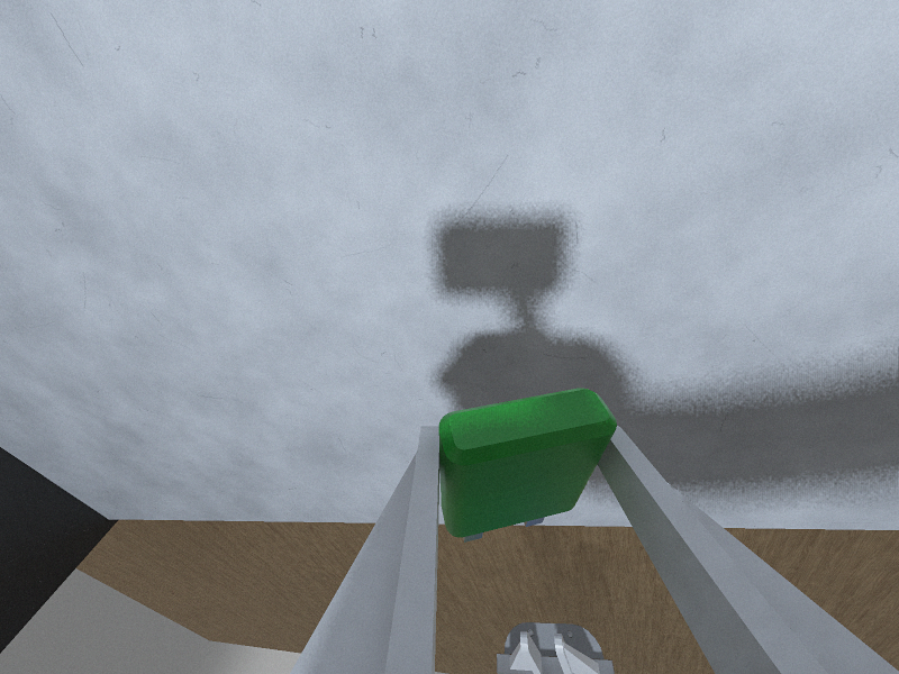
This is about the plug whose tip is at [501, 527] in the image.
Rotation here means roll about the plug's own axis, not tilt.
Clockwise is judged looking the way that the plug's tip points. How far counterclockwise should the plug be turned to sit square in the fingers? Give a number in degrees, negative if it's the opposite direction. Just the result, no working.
-13
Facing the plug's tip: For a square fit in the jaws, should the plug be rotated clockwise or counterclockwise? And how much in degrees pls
counterclockwise, 13°
